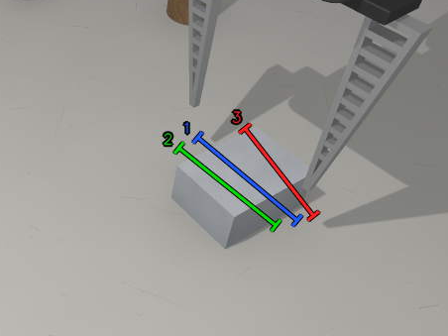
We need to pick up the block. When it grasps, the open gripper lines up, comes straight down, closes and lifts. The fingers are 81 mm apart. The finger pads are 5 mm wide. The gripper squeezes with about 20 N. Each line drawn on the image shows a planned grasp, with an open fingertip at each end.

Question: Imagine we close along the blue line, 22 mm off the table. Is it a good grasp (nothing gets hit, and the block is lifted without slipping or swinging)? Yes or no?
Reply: Yes
